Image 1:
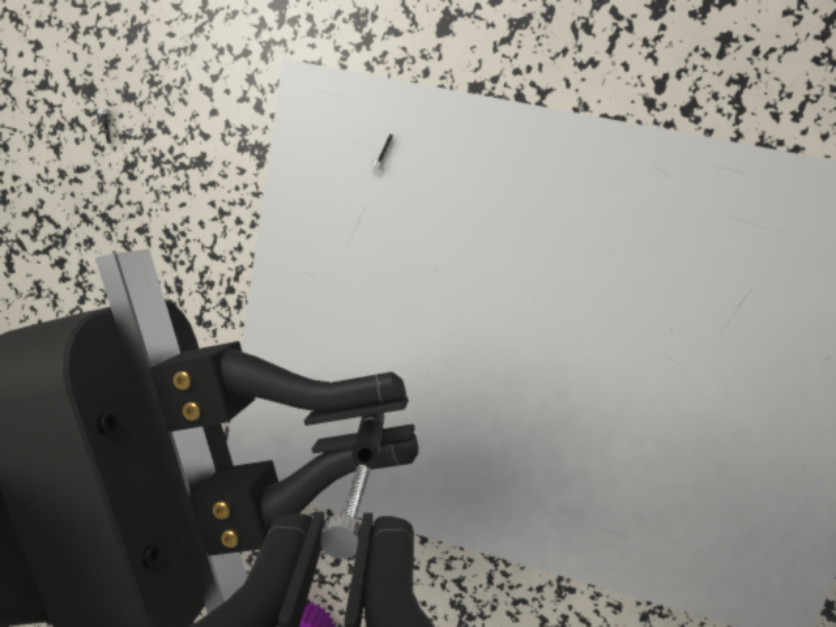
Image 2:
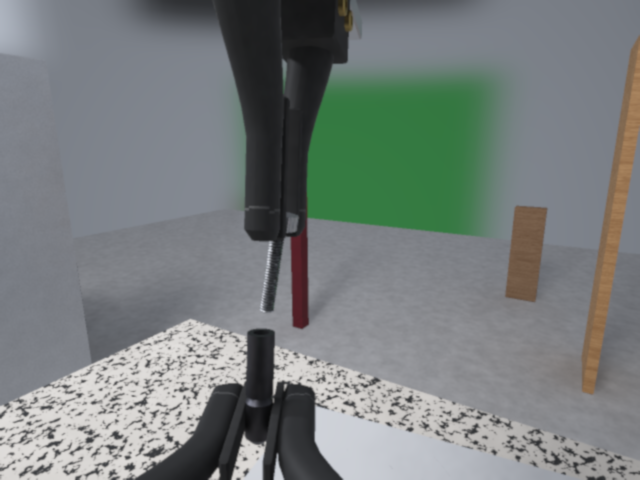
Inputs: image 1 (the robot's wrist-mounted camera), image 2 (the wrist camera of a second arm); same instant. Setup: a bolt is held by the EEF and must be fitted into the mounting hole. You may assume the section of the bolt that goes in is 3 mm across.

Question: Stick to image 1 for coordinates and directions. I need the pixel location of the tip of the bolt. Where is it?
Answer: [363, 470]
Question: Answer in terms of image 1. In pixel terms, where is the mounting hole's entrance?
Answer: [365, 455]
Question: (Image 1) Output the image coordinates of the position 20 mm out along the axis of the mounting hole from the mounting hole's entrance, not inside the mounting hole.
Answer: [354, 504]
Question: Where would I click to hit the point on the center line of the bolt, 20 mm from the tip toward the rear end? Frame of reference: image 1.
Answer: [340, 539]
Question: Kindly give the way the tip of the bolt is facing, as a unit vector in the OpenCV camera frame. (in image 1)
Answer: [0.10, -0.32, 0.94]
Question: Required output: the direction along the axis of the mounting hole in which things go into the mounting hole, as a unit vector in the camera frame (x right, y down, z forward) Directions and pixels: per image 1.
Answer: [0.00, -0.18, 0.98]
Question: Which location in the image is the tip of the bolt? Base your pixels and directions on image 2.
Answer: [266, 310]
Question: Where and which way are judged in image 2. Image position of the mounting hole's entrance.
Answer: [261, 332]
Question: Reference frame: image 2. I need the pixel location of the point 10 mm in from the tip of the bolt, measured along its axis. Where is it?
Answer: [273, 265]
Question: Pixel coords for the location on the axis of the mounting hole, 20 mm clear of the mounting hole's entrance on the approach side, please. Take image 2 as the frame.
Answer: [264, 238]
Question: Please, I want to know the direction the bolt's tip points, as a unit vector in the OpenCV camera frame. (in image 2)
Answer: [-0.16, 0.97, 0.21]
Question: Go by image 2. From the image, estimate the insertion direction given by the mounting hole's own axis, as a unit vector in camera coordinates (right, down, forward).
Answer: [-0.04, 1.00, 0.08]
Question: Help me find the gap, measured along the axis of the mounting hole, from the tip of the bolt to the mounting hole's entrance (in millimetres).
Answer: 5 mm
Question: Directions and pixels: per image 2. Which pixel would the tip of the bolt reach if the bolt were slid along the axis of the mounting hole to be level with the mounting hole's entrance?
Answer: [266, 333]
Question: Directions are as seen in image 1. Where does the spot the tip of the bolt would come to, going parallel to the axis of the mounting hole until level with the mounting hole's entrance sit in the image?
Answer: [365, 460]
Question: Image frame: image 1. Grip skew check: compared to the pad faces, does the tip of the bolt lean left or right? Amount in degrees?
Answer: Right, 6 degrees
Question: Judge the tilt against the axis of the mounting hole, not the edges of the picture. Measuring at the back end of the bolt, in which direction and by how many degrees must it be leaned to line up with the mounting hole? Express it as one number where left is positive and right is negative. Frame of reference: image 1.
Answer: -4°
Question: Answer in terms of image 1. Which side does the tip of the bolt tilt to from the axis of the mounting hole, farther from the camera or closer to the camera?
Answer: Closer
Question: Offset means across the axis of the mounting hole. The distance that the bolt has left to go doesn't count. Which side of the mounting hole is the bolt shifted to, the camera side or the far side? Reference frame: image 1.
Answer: The far side, 1 mm.
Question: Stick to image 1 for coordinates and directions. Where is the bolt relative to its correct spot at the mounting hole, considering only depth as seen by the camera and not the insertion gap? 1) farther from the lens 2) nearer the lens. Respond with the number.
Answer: 1
